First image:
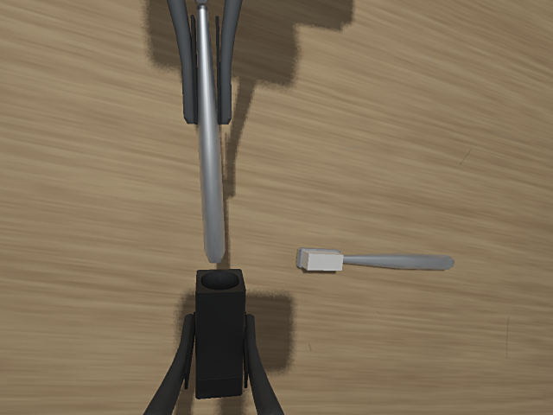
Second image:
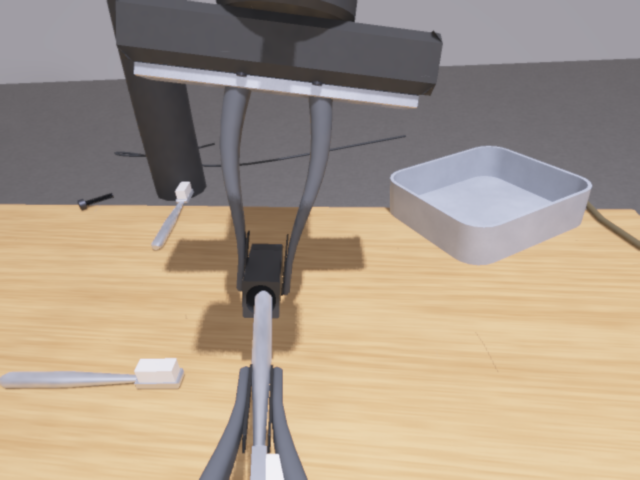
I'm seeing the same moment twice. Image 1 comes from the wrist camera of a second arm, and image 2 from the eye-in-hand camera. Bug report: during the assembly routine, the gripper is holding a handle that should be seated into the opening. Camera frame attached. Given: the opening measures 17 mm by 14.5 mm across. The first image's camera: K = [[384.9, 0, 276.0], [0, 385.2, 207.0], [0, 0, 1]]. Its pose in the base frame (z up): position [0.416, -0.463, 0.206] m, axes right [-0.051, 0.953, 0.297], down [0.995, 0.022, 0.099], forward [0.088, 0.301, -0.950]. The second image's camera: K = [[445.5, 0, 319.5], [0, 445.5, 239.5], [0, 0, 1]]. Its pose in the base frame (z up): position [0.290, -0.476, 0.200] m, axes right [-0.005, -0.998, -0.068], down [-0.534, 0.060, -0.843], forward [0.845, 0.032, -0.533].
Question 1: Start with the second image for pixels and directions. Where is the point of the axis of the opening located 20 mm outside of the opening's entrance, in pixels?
(257, 323)
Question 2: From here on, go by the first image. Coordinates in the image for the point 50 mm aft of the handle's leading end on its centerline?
(207, 115)
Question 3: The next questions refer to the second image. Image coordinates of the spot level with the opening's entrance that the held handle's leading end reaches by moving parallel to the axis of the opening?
(265, 283)
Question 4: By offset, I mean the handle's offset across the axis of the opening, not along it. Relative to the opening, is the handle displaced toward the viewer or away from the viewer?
Toward the viewer
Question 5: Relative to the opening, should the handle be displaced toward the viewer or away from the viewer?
Away from the viewer
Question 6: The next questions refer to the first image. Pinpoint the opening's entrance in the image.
(220, 280)
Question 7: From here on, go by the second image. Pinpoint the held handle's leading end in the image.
(263, 296)
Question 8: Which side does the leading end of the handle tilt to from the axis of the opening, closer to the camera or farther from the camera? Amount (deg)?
closer, 3°
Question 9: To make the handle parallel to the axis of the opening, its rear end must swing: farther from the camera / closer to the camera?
closer
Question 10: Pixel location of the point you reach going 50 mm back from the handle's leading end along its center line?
(261, 375)
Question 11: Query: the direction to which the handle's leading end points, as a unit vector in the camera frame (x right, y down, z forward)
[-0.10, -0.45, 0.89]
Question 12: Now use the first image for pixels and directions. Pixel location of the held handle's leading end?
(215, 260)
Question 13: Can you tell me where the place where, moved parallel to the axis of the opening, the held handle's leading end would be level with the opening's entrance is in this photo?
(214, 291)
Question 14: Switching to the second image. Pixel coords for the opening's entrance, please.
(260, 300)
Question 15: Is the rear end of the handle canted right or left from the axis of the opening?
right
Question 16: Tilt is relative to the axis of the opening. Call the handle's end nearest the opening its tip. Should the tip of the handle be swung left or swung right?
It should be swung right.
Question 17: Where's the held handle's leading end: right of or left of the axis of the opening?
right
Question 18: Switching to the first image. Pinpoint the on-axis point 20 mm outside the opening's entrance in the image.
(221, 230)
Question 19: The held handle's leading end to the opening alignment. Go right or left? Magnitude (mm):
right, 1.8 mm
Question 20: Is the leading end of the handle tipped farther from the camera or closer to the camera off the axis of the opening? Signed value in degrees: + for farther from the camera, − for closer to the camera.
-3
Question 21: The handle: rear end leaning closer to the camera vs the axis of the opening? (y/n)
no
